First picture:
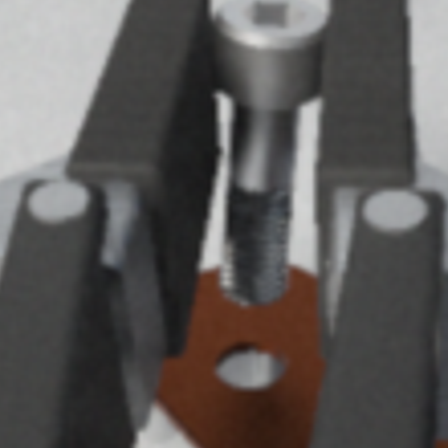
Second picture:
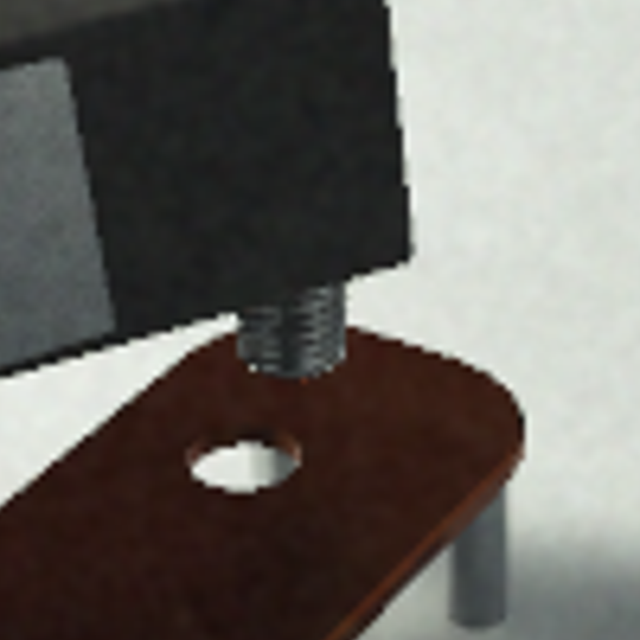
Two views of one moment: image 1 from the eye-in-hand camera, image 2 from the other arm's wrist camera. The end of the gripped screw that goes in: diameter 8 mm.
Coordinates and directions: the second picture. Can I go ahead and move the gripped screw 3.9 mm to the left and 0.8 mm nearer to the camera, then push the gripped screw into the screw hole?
Not yet. Tilt the gripped screw's tail end 6° further from the camera, pivoting on its leading end. Then make that move, and push it straight in.
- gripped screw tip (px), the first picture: [252, 287]
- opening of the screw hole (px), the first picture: [250, 363]
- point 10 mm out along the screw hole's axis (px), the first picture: [245, 298]
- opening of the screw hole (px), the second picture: [244, 455]
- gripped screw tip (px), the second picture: [292, 348]
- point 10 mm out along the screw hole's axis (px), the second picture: [238, 342]
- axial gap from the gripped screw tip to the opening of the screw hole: 8.7 mm
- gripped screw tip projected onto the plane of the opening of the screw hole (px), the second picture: [296, 447]
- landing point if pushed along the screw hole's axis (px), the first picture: [256, 342]
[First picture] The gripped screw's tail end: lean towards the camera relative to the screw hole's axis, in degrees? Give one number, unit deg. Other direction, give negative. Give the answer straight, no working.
1
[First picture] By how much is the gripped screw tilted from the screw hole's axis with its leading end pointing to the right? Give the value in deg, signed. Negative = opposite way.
-6
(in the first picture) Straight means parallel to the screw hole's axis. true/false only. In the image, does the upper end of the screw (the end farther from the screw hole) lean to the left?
false
